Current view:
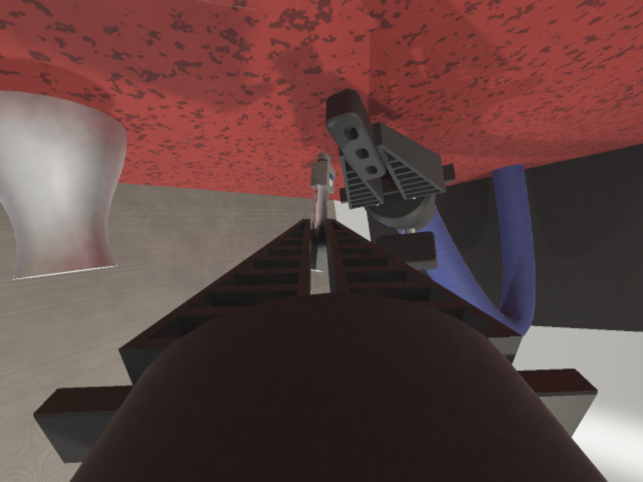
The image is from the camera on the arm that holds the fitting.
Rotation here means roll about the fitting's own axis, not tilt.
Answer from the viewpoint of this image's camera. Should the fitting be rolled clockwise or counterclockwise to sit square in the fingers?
clockwise
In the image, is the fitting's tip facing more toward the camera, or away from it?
away
